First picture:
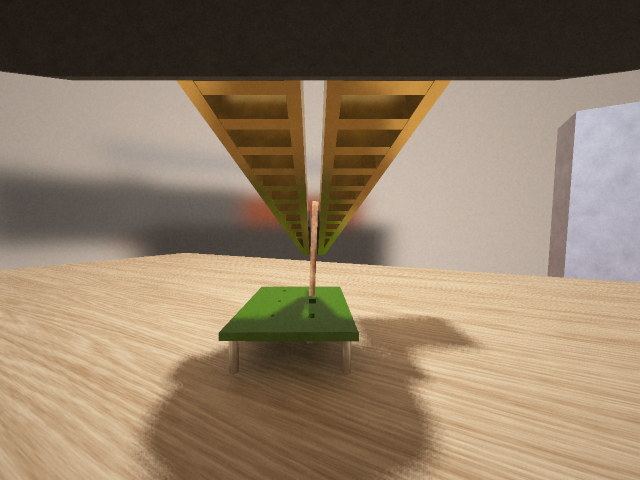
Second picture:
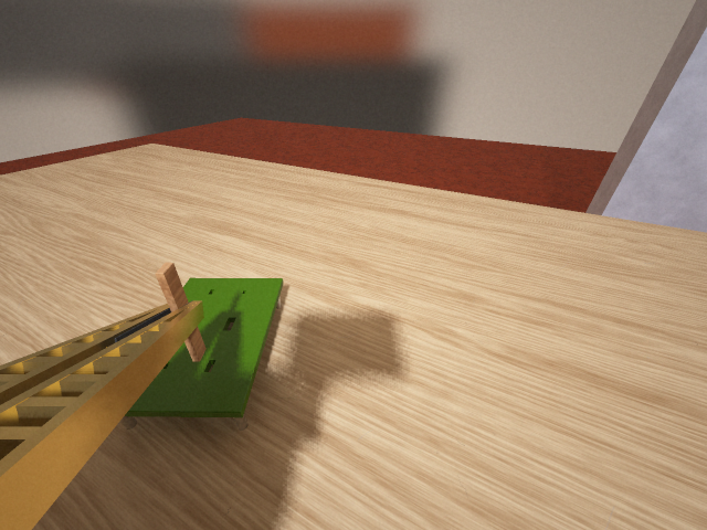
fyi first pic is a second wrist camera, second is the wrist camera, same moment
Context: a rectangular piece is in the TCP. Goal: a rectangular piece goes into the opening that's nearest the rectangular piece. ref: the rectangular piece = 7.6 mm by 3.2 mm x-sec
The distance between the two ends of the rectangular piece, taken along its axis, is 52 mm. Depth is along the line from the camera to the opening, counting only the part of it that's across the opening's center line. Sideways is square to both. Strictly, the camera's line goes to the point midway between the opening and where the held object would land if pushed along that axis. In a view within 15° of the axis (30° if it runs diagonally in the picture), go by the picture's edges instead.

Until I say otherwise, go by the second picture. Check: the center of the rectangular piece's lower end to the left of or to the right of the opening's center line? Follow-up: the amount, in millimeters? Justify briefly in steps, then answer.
Lower end at (199, 355), opening at (210, 365)
Gap along the axis ≈ 13.4 mm
Pushed straight in, it lands at (207, 372)
Its miss has a component of 4.8 px to the left
Scale that way ≈ 2.23 px/mm
Offset = 4.8 / 2.23 = 2.2 mm
=> Left, 2.2 mm
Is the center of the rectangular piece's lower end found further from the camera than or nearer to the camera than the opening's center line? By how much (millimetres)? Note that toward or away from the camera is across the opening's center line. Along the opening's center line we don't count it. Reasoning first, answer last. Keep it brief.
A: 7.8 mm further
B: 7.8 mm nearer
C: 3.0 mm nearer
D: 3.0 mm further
The second picture: lower end at (199, 355), opening at (210, 365)
The first picture: lower end at (311, 294), opening at (311, 315)
Let g be the gap along the axis, d the offset away from the second picture's camera, and s the offset to the right in the second picture
s ≈ -2.1 mm
In the second picture it looks 6.8 mm out along the axis: 0.68 g + 0.73 d + 0.01 s = 6.8
In the first picture it looks 11.4 mm out along the axis: 0.95 g + 0.26 d + 0.19 s = 11.4
Solving: g = 13.2 mm, d = -3.0 mm
=> C
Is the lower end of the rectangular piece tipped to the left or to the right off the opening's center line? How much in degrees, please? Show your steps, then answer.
Lower end at (199, 355)
50 mm back along its center line: (165, 270)
If it were straight, that would be at (160, 271)
The difference has a component of 4.5 px to the right
At about 3.04 px/mm, that's 4.5 / 3.04 = 1.5 mm
Its tail end leans asin(1.5 / 50) = 2° that way, so its lower end points to the left
=> Left, 2°
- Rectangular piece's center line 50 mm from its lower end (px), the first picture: (315, 204)
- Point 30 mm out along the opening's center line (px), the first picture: (311, 264)
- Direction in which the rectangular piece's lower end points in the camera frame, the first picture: [-0.04, 1.00, 0.08]
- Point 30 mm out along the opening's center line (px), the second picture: (191, 325)
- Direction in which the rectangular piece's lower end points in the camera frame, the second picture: [-0.04, 0.81, 0.59]
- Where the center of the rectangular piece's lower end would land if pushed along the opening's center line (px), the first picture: (312, 317)
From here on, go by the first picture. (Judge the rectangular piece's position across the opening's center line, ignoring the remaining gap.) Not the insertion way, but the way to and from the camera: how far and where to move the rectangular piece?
3.8 mm farther from the camera
